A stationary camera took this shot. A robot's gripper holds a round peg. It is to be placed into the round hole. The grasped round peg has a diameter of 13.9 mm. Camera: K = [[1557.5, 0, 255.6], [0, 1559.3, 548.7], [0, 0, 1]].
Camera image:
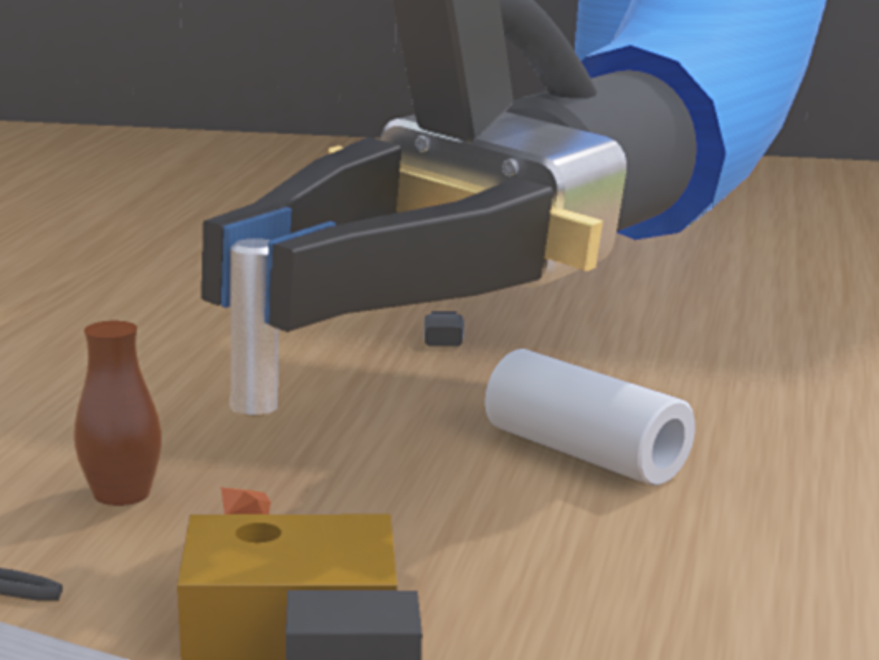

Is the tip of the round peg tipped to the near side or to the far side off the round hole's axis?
near side
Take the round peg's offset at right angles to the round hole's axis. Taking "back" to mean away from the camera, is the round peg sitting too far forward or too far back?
too far forward
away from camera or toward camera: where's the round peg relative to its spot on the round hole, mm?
toward camera, 4.0 mm
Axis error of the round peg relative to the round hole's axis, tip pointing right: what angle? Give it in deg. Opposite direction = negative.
-2.0
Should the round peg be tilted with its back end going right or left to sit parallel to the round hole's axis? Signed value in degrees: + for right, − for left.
-2.0
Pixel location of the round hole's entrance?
(258, 532)
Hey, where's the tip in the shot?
(253, 410)
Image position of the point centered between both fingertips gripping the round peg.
(245, 275)
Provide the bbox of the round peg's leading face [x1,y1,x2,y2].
[234, 404, 272, 417]
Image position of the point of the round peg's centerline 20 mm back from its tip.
(254, 344)
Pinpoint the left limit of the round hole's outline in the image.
(235, 533)
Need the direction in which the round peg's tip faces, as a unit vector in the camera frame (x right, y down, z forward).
[-0.01, 0.91, 0.41]
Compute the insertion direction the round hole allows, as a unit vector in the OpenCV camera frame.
[0.02, 0.89, 0.45]
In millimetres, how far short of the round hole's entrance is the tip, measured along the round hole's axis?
41.5 mm
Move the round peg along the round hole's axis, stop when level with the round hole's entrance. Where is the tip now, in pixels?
(256, 538)
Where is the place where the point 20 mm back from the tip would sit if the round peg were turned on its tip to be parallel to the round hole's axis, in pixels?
(252, 345)
